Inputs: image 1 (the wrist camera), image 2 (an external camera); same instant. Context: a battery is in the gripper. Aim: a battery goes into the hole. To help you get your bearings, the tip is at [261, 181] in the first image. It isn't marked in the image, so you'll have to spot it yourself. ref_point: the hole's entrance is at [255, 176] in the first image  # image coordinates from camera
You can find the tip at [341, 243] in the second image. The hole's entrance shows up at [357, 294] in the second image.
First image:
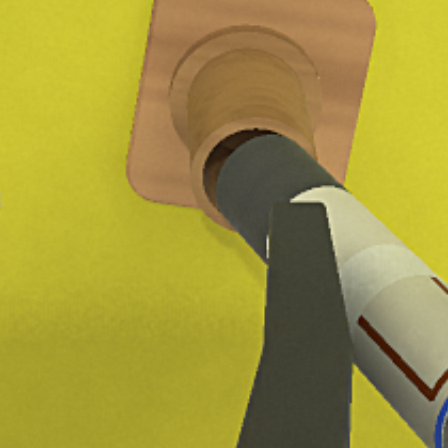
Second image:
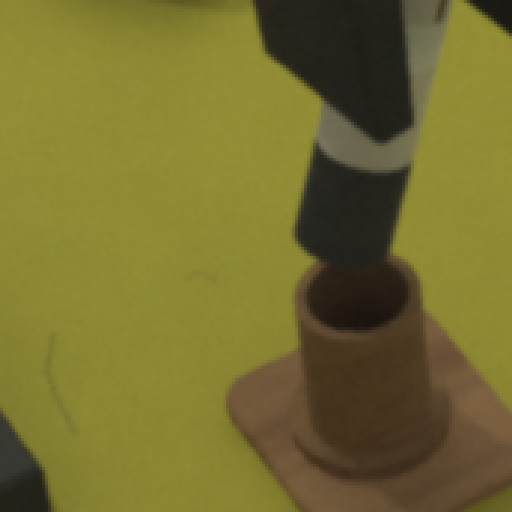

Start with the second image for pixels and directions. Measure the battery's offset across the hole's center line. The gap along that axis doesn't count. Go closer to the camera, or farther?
Closer.

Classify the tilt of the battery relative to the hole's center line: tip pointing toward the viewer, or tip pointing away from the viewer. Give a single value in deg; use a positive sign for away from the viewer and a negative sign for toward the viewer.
-13
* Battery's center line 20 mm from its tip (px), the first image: [353, 275]
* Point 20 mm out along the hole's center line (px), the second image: [342, 160]
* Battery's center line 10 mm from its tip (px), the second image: [360, 163]
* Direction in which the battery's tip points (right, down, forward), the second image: [-0.24, 0.86, 0.44]
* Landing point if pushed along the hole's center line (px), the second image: [345, 280]
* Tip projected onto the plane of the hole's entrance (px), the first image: [258, 155]
